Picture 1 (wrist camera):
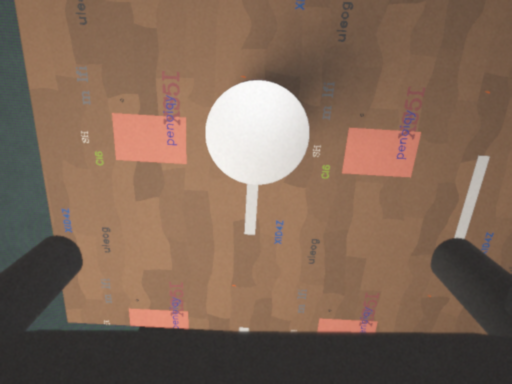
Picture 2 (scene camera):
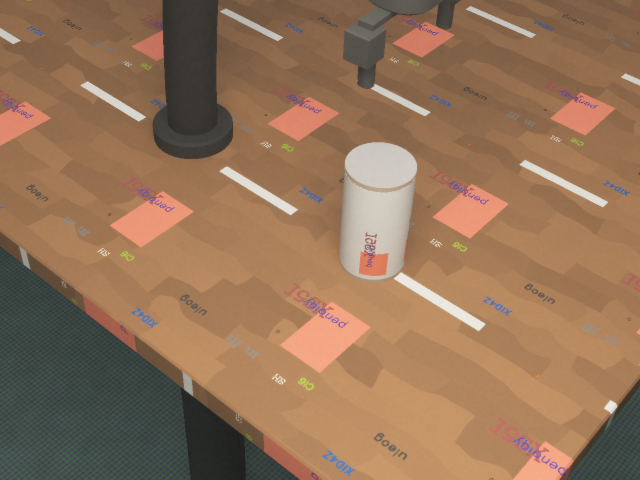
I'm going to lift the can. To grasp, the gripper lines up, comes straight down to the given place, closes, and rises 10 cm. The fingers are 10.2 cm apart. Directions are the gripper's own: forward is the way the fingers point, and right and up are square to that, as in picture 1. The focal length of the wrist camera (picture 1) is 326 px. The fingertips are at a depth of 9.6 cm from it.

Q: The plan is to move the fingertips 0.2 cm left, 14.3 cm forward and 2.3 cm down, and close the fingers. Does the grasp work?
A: No.

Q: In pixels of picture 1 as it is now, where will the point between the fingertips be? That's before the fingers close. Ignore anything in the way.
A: (254, 181)
